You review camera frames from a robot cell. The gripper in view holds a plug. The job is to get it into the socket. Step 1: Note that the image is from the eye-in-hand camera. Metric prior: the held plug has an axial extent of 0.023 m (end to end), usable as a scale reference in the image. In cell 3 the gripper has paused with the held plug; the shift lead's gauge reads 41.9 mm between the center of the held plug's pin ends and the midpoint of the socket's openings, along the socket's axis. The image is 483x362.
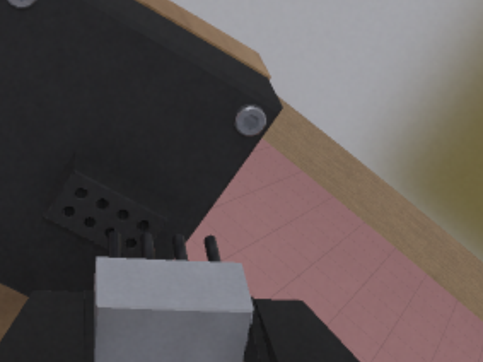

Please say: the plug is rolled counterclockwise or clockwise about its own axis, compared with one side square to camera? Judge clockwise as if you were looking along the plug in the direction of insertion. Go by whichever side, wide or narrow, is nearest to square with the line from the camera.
clockwise
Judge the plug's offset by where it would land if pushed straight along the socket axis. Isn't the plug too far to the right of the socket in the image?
Yes
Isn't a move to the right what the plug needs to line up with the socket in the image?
No
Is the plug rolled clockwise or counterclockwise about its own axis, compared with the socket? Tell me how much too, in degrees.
counterclockwise, 27 deg
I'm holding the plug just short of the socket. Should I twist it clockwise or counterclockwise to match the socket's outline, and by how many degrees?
Clockwise, 27 degrees.
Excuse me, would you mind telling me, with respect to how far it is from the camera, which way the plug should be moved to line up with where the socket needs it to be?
Farther from the camera
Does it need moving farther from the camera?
Yes.
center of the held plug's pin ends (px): (160, 252)
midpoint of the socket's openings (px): (106, 219)
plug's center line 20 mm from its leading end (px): (169, 326)
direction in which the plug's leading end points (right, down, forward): [0.03, -0.39, 0.92]
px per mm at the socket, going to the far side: 4.1
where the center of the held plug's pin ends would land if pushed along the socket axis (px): (147, 143)
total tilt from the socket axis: 0 deg
